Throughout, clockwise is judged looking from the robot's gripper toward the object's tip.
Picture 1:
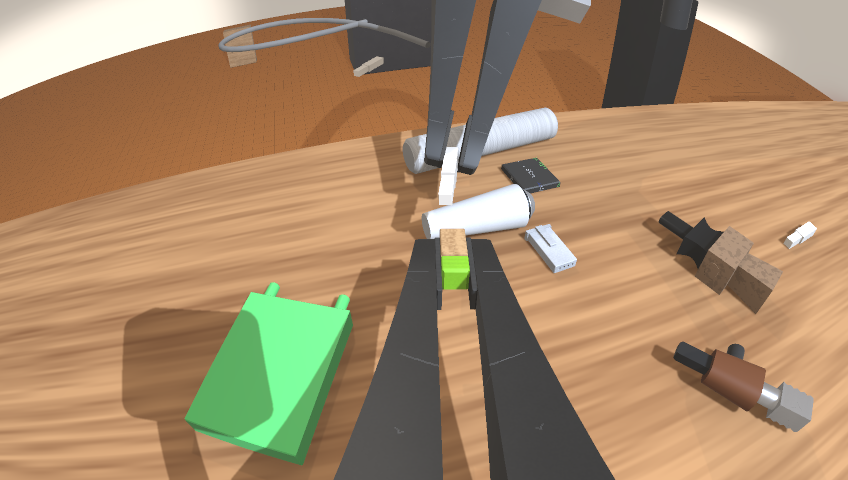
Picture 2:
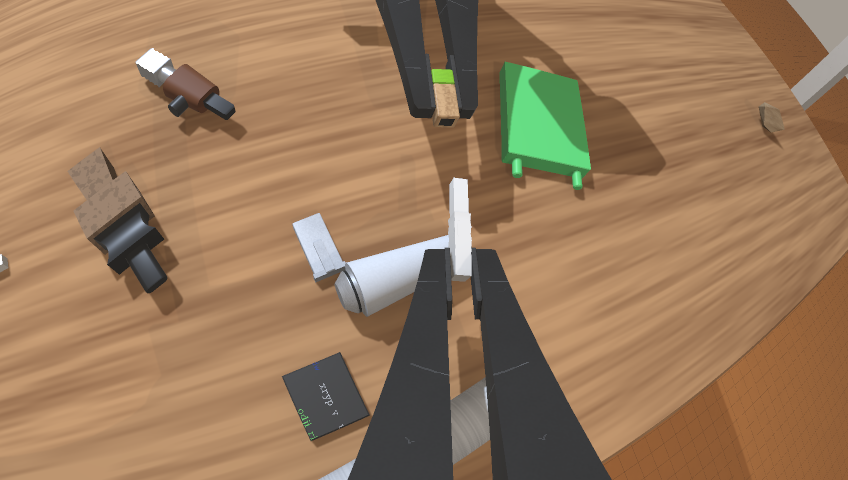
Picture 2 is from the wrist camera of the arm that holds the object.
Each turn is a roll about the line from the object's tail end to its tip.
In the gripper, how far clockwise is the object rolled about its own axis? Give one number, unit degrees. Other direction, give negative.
15

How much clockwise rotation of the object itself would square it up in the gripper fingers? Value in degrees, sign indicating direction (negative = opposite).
-15
